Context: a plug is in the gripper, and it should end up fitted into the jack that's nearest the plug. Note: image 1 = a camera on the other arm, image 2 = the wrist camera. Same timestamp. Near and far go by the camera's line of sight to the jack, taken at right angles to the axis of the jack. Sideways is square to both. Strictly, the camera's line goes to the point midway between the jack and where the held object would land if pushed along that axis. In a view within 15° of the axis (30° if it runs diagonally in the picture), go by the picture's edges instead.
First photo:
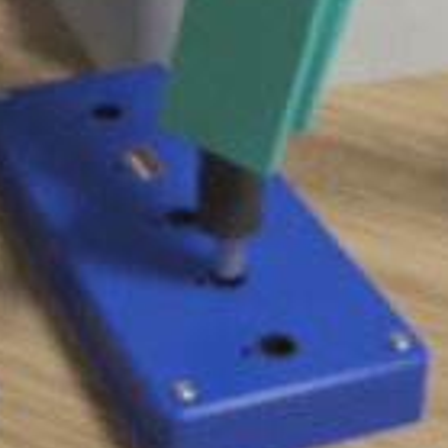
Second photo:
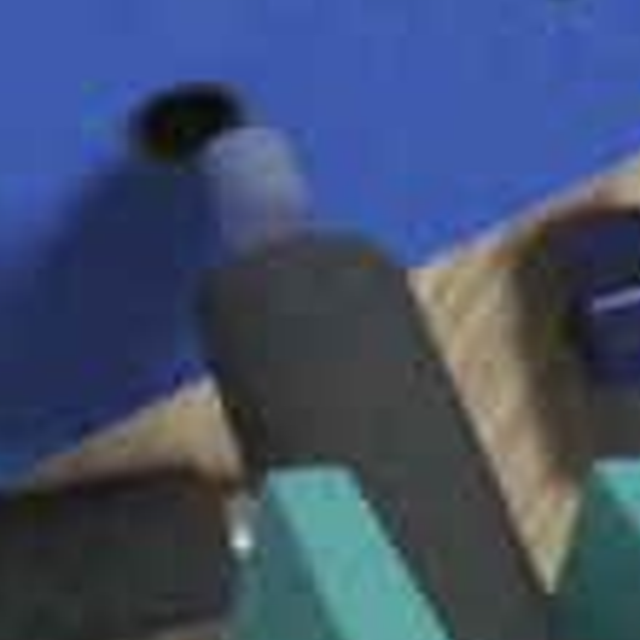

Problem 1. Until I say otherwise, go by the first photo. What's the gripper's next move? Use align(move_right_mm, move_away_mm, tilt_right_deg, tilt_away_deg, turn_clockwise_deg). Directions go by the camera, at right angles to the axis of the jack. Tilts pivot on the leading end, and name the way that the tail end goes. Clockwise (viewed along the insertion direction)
align(0.0, 2.4, 0, -2, 0)
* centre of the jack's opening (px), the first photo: [227, 277]
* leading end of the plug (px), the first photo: [227, 273]
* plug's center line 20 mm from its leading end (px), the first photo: [230, 180]
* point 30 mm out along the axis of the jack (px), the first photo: [232, 141]
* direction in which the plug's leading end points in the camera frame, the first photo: [-0.01, 0.90, 0.43]
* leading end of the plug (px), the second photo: [237, 146]
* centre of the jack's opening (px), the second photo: [185, 122]
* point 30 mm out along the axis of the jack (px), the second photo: [374, 558]
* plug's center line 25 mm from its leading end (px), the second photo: [383, 514]
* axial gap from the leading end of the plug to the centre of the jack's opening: 2.7 mm
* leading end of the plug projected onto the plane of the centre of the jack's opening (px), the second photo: [222, 112]
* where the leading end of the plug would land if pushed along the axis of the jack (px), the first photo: [227, 284]
